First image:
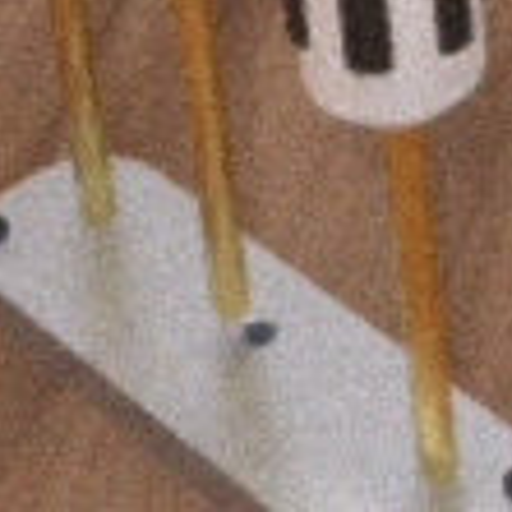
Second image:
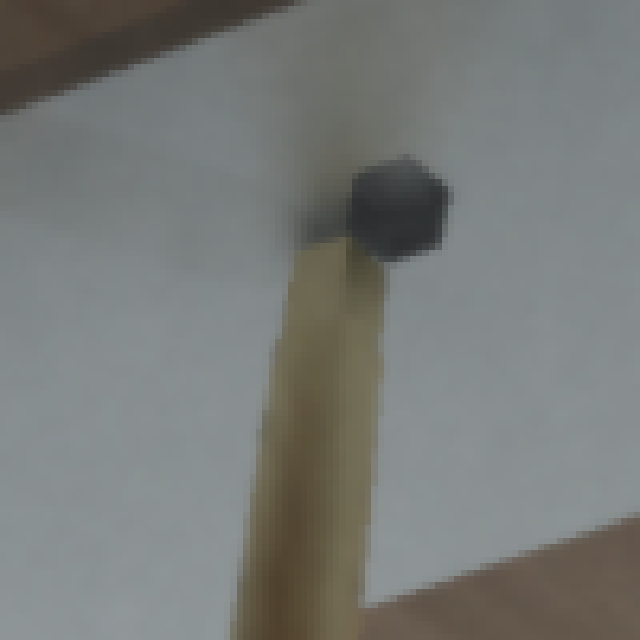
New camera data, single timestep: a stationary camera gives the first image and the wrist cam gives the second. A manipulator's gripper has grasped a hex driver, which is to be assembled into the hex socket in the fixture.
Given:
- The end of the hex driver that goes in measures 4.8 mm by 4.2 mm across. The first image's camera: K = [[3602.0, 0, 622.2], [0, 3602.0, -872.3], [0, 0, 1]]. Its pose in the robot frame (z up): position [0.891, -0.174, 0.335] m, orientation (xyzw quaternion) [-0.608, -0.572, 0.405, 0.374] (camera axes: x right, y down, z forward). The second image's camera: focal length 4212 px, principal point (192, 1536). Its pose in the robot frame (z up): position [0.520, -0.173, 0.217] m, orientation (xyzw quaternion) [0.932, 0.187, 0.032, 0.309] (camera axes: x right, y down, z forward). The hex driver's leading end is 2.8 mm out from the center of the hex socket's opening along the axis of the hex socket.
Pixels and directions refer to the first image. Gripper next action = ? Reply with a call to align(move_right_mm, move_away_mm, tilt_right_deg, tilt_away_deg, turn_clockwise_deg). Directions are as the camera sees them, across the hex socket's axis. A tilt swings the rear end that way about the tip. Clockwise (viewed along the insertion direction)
align(3.0, -2.1, 0, -1, -3)
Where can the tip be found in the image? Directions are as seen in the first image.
(231, 309)
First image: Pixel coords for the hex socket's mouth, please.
(259, 333)
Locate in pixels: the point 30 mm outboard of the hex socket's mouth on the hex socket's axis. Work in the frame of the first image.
(233, 136)
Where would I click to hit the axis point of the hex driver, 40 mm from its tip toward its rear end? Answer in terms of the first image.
(195, 40)
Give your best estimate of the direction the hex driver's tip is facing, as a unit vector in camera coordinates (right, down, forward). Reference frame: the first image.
[0.07, 0.92, 0.38]
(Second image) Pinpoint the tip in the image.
(336, 285)
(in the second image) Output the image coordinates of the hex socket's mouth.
(398, 210)
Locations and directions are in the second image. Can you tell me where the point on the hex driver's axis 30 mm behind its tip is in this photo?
(305, 548)
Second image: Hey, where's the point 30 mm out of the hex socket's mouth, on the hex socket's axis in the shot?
(385, 464)
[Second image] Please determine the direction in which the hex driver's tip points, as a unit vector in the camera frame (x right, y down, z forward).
[0.07, -0.58, 0.81]
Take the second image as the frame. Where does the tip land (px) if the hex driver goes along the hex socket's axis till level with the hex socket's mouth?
(338, 264)
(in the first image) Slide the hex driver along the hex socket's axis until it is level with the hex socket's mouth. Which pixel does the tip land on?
(233, 326)
